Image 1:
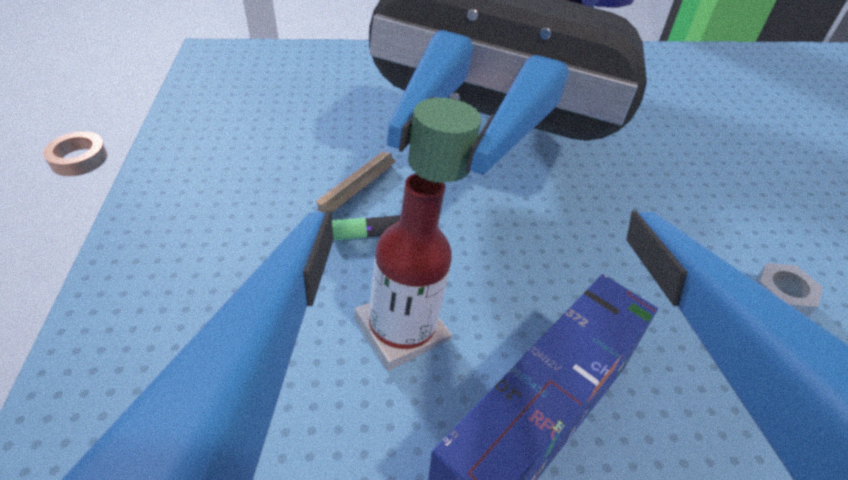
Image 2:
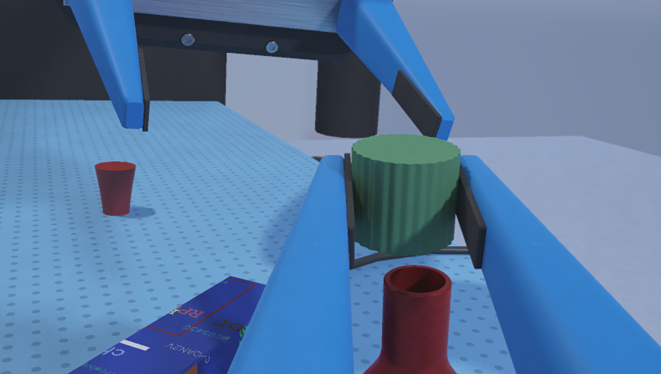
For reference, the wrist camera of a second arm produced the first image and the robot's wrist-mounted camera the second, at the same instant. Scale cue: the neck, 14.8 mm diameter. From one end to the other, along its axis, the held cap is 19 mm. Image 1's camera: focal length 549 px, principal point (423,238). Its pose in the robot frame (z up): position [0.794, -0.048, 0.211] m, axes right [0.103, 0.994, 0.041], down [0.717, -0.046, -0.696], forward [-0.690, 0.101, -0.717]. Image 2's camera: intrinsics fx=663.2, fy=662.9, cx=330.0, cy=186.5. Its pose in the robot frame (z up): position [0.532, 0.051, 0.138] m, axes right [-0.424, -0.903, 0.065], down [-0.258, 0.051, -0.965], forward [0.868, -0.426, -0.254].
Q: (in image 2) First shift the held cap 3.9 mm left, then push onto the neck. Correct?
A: Not yet. That move goes the wrong way. Shift the held cap 3.9 mm right. Then guide it straight on.
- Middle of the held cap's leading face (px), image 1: (439,163)
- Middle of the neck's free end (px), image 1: (425,183)
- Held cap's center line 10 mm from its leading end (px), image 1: (443,138)
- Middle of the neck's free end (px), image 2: (417,279)
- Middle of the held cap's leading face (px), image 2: (401,233)
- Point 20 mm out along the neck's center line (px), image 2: (421,192)
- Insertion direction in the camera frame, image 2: [0.00, 0.94, 0.33]
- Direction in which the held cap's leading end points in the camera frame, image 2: [-0.01, 0.94, 0.33]
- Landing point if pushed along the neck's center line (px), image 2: (399,278)
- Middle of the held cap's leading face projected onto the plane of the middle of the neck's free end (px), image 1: (435,187)
